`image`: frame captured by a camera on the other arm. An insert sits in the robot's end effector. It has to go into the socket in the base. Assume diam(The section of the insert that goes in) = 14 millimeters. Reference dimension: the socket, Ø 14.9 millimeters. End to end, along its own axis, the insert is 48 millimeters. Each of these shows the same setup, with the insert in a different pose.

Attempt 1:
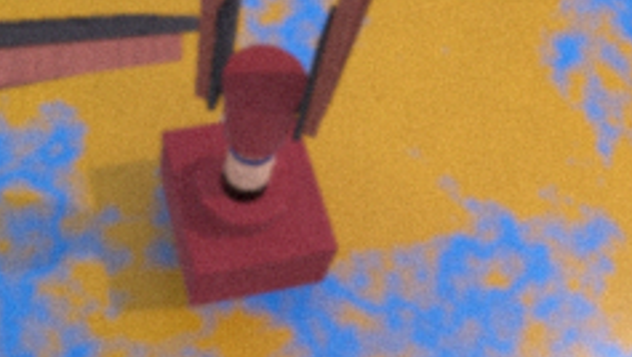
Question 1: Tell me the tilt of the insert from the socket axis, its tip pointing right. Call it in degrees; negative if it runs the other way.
1
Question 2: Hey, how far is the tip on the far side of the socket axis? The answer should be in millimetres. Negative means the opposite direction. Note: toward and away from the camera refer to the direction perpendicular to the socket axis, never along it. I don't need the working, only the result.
2.2
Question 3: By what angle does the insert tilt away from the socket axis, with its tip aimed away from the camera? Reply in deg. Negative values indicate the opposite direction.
0

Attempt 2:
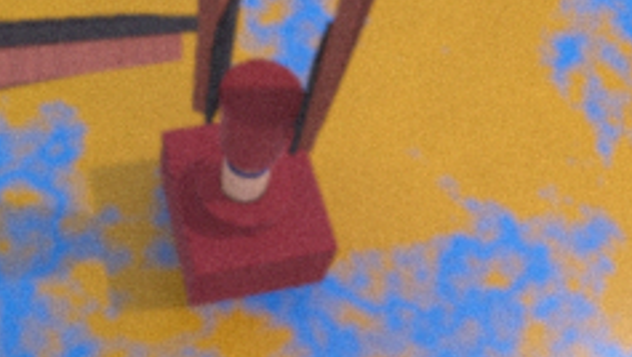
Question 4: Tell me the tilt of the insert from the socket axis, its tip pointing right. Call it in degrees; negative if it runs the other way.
0
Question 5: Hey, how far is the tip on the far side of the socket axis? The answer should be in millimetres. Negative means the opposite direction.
0.0
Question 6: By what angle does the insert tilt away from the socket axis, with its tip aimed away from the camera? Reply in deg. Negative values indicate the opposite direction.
0

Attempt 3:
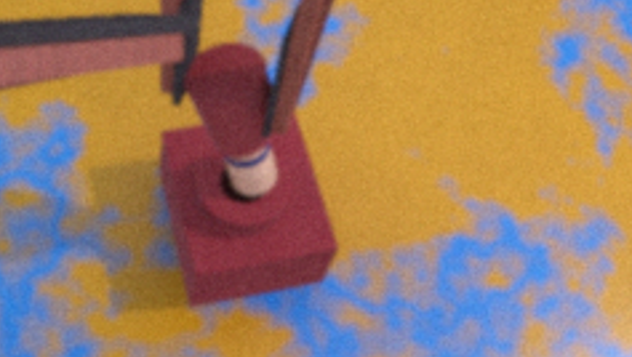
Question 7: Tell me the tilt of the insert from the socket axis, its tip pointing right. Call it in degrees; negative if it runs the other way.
17
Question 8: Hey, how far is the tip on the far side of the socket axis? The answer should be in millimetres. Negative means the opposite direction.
1.3
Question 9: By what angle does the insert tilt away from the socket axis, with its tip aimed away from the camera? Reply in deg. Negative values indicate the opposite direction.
-3
